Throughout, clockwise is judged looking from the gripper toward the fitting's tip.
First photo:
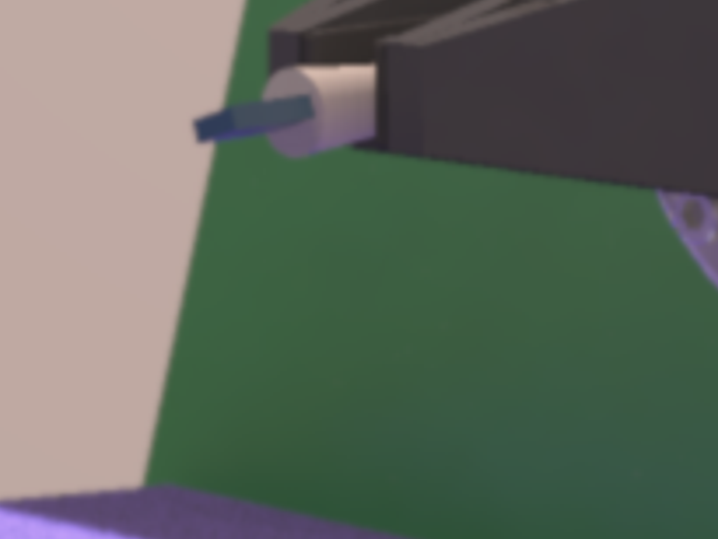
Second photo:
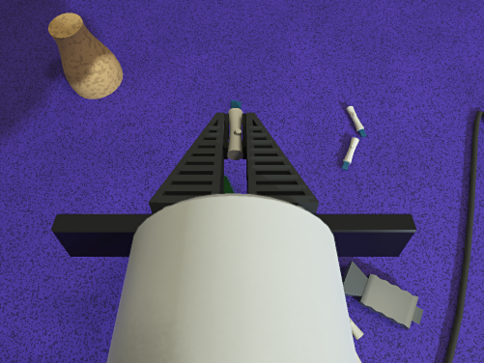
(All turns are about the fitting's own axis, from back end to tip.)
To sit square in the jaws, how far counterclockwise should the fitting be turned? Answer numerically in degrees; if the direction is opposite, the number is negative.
18

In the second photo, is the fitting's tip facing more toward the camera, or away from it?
Away
